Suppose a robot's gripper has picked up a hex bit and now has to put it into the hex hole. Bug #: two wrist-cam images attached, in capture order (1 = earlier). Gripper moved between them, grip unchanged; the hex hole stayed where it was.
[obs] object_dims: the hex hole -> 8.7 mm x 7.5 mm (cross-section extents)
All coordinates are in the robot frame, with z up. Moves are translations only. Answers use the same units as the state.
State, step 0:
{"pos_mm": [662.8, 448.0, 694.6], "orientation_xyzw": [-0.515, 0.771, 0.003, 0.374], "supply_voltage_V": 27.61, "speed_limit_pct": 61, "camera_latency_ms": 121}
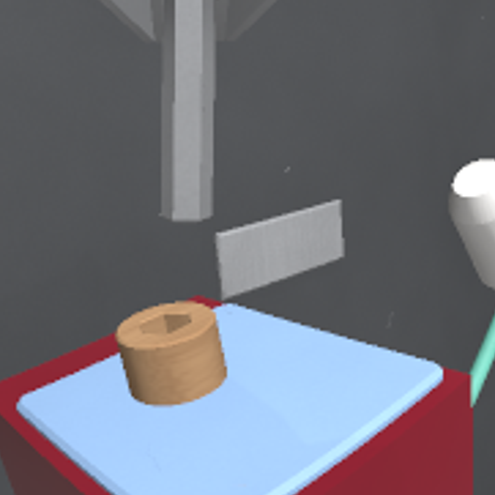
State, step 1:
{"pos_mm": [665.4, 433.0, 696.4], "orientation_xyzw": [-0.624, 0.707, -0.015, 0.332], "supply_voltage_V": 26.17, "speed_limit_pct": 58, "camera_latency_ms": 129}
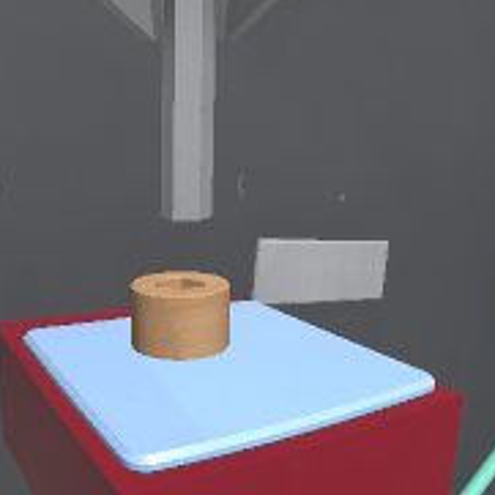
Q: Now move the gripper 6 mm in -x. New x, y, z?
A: [659.4, 433.0, 696.4]

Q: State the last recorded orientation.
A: [-0.624, 0.707, -0.015, 0.332]
